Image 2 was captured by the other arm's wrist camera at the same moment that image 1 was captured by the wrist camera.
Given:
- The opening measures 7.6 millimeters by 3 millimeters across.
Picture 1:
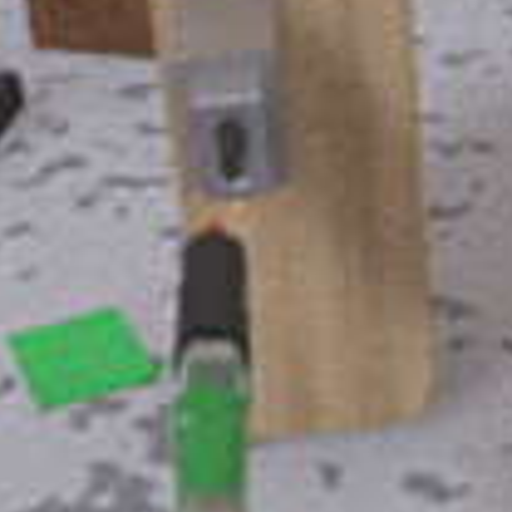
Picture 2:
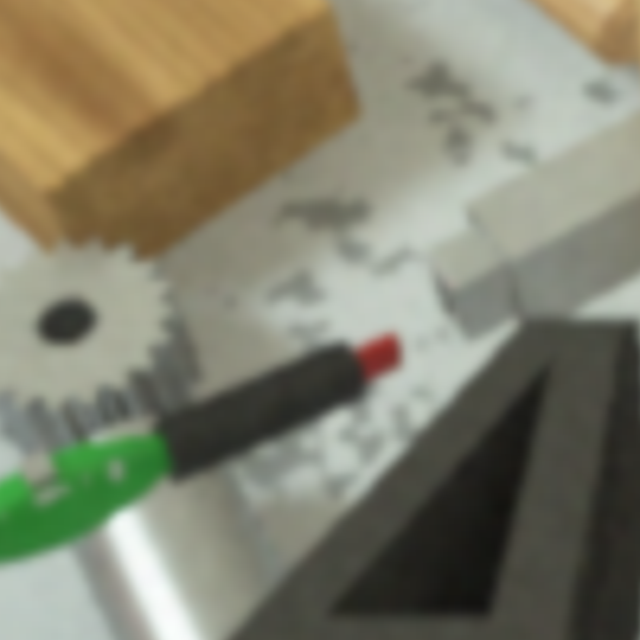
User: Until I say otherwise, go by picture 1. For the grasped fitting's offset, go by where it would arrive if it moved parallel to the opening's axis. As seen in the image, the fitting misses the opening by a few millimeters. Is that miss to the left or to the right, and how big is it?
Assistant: To the left, 2 mm
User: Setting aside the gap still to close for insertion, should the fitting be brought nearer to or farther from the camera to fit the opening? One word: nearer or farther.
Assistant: nearer
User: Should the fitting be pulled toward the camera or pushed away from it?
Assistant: pulled
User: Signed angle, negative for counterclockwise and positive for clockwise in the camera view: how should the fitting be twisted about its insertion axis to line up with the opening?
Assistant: -7°
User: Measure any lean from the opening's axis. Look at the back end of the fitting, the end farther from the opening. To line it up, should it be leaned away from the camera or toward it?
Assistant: Away
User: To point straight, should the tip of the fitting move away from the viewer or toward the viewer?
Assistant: toward
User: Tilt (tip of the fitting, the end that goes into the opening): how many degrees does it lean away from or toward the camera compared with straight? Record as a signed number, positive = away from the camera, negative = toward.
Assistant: 8°
